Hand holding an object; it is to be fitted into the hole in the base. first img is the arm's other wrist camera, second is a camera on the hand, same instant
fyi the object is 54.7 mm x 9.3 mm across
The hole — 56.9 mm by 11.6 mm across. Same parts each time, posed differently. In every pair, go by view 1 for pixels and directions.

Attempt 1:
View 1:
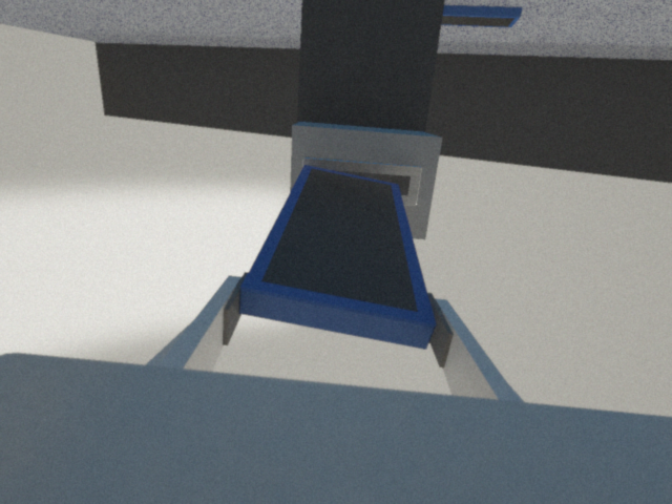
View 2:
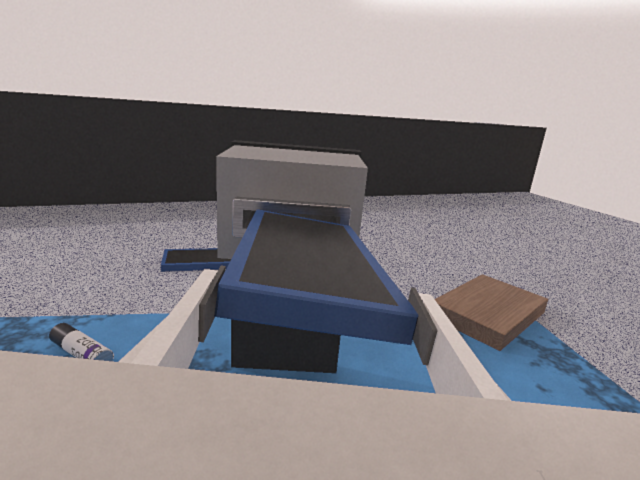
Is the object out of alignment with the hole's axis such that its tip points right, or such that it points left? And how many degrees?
Right, 4°
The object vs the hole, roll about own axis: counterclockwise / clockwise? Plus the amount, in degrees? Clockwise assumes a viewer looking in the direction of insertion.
Clockwise, 7°

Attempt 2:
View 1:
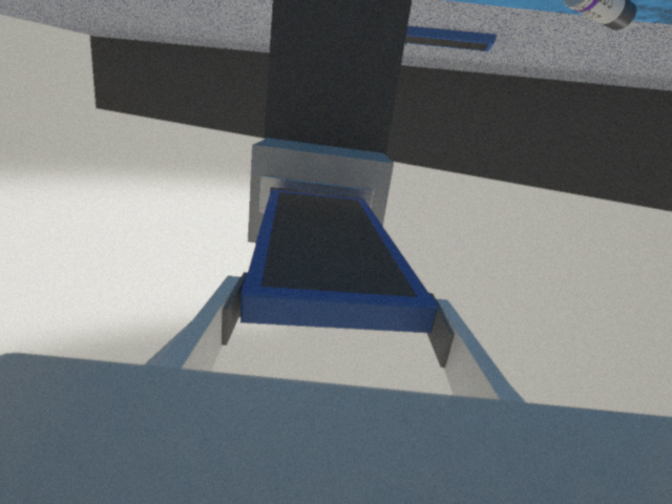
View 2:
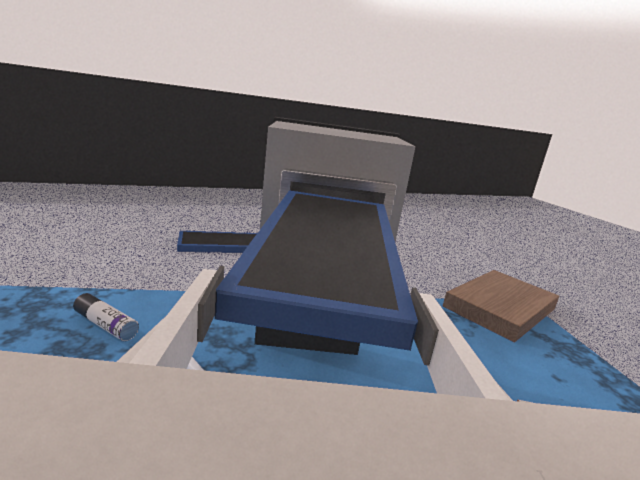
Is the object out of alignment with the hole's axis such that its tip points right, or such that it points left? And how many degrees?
Left, 5°
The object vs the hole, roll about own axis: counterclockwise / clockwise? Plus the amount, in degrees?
0°

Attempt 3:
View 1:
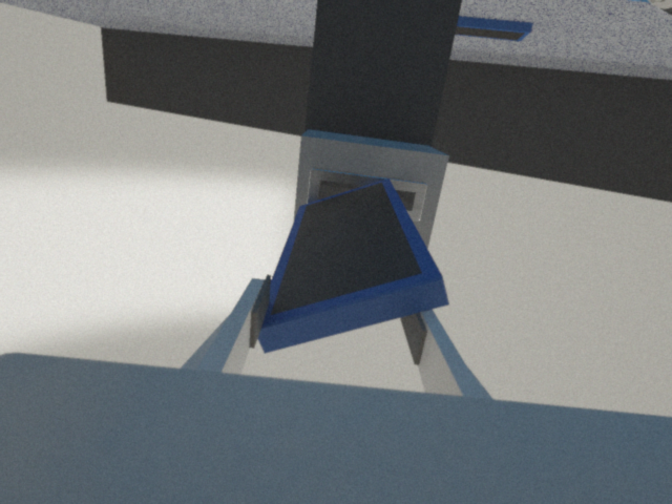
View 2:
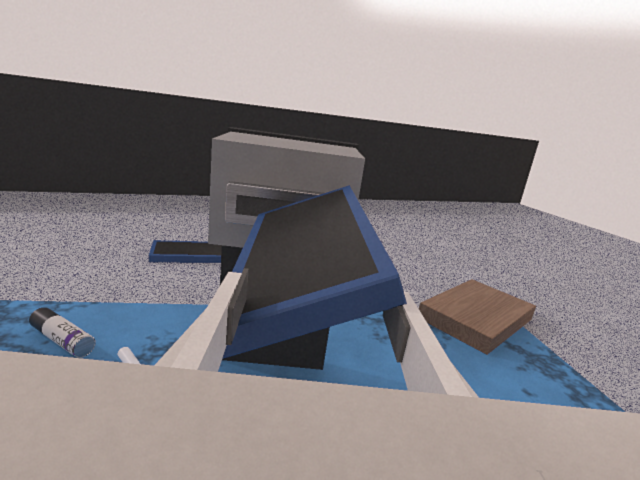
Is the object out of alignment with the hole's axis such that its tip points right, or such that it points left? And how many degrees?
Right, 1°
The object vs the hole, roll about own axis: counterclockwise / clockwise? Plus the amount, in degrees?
Counterclockwise, 25°

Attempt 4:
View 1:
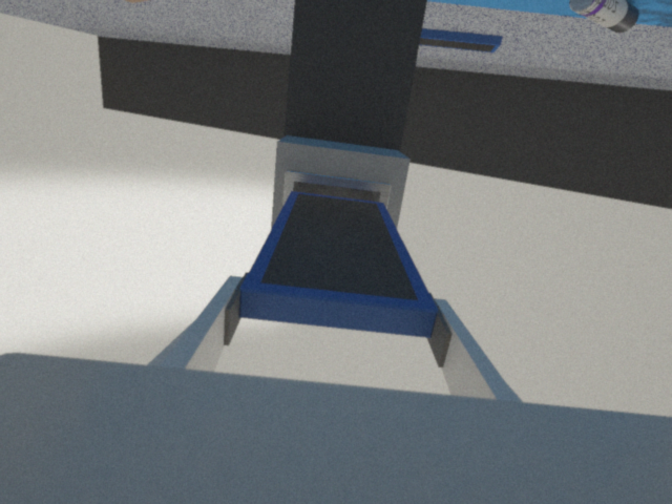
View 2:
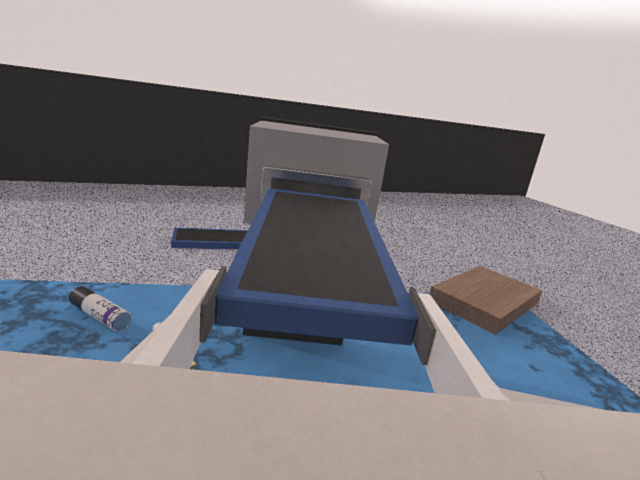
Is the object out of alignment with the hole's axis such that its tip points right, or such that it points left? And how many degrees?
0°
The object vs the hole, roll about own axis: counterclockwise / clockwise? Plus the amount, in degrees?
0°
